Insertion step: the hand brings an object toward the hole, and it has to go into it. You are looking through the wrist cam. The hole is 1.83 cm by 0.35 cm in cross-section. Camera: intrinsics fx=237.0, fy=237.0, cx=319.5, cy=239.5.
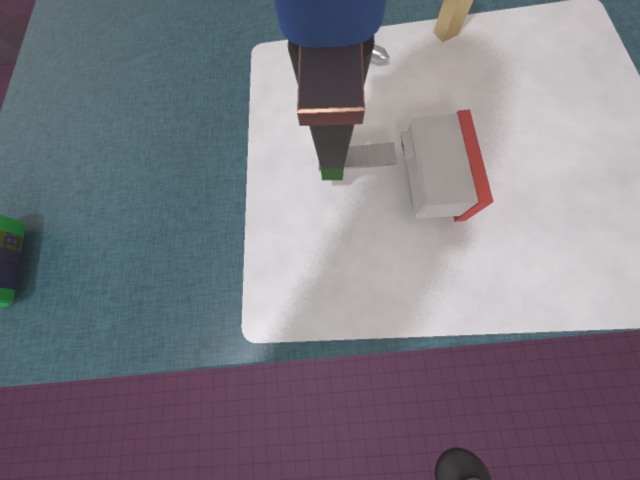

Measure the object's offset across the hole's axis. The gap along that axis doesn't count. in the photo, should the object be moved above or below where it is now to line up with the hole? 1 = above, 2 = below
1

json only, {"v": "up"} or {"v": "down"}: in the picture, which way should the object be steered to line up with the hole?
{"v": "up"}

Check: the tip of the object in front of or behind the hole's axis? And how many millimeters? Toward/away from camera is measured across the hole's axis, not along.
Unclear from this view: probably between 10.0 mm in front and 2.0 mm behind. A closer look or another angle would help.
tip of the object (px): (395, 153)
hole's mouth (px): (402, 145)
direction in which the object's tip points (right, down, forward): [0.99, -0.07, -0.08]
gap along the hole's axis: 7.2 mm
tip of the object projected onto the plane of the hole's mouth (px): (404, 152)
